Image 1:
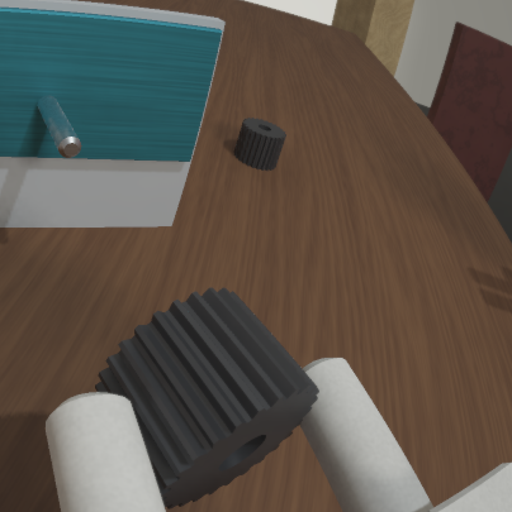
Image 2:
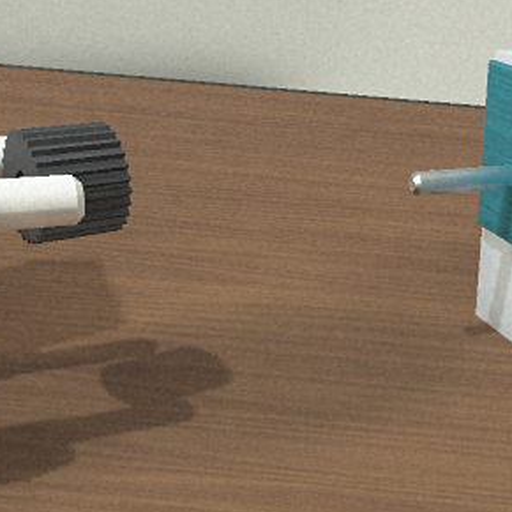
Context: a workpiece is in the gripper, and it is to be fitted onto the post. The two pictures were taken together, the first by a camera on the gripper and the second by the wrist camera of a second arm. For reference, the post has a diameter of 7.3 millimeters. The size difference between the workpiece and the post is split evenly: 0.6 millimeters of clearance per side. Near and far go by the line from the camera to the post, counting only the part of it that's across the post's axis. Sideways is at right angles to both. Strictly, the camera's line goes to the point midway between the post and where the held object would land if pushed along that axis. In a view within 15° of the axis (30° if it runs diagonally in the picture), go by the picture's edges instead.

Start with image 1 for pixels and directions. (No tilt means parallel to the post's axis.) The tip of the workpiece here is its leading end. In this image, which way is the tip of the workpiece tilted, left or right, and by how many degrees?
Left, 10 degrees
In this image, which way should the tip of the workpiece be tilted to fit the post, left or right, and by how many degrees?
Right, 10 degrees
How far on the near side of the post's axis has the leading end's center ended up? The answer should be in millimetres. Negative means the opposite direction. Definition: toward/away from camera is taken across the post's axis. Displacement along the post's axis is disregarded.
8
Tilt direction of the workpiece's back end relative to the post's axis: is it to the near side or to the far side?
Far side
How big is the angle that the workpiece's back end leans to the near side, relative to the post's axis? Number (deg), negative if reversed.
-7
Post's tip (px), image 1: (71, 149)
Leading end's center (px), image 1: (171, 353)
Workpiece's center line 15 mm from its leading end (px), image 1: (220, 420)
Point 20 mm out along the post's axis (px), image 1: (88, 183)
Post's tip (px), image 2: (411, 184)
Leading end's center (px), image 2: (108, 176)
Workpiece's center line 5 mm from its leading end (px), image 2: (89, 178)
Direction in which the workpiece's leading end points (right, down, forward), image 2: [0.73, -0.15, 0.67]
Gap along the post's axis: 86 mm
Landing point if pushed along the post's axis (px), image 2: (407, 157)
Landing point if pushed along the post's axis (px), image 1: (61, 127)
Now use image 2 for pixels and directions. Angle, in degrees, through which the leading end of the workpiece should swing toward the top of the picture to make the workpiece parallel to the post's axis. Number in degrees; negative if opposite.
-4
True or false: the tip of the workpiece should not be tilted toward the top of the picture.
True
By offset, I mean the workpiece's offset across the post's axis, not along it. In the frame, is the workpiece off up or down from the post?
up
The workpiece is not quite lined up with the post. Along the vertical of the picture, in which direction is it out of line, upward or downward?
Upward
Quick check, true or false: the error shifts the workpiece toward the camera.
False
